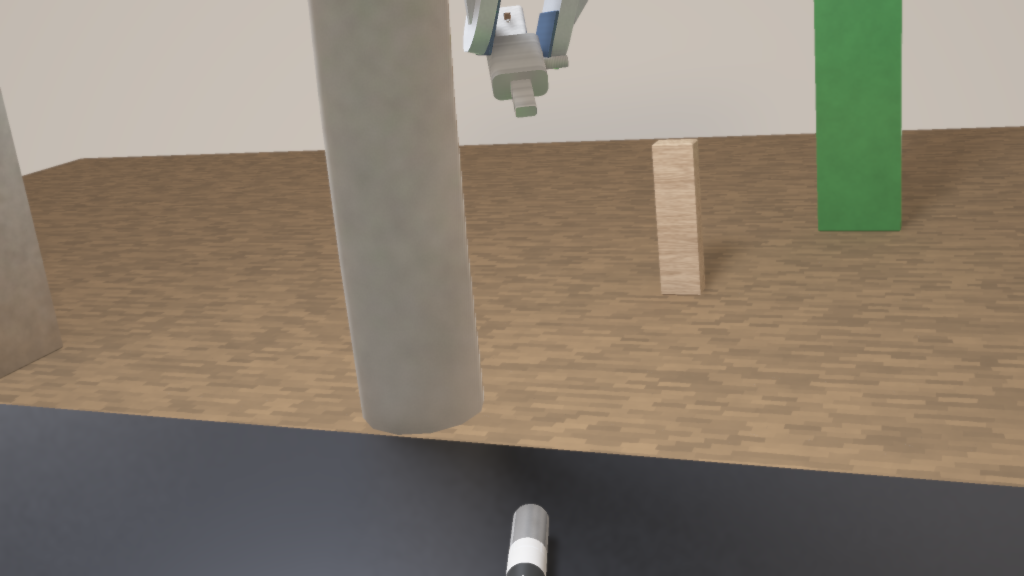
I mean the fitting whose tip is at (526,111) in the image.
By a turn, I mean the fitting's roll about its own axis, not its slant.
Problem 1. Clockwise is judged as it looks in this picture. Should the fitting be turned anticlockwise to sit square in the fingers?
No

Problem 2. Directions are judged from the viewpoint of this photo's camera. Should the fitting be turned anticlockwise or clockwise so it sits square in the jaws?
Clockwise

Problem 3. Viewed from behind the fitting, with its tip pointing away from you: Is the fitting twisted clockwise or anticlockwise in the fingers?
Clockwise

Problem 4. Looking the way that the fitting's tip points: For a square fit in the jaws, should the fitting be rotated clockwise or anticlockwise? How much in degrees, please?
Anticlockwise, 19°
